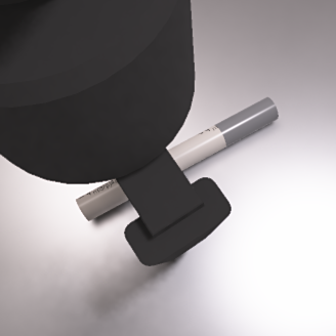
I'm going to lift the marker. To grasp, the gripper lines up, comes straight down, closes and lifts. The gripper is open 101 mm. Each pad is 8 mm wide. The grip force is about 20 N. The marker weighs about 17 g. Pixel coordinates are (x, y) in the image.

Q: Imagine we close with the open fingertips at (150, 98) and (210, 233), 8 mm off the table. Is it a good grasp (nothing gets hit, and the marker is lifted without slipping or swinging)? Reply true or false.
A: true
